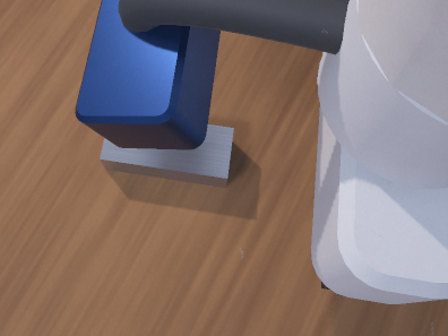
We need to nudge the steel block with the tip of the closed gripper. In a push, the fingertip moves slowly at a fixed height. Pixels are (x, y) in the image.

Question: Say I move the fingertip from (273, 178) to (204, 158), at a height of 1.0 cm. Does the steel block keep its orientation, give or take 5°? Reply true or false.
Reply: true

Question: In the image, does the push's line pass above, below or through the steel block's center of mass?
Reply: Through it

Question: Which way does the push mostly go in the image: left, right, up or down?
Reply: left
